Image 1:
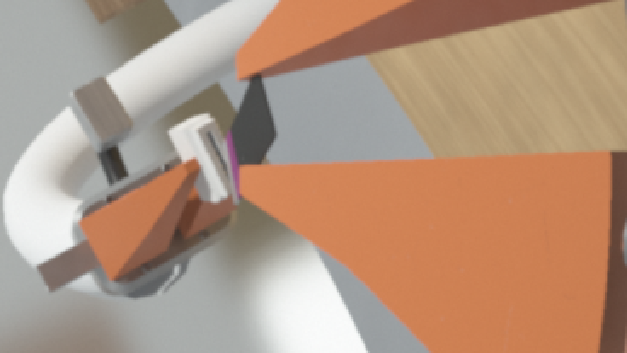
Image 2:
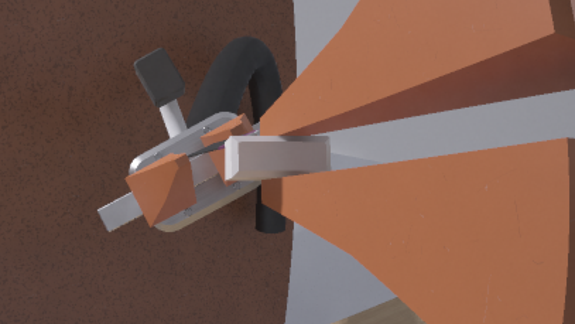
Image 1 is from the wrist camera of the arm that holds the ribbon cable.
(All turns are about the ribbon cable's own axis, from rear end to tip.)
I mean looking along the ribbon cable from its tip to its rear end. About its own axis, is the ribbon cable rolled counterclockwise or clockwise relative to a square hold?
clockwise
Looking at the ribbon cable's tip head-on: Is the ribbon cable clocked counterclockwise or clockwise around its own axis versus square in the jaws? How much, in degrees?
clockwise, 6°
